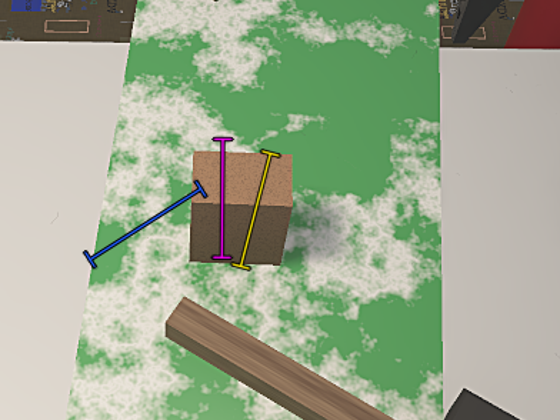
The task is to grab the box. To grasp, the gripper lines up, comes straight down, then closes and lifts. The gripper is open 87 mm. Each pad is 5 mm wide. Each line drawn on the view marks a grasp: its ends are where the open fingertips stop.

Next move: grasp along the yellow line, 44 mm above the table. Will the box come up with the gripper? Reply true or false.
true
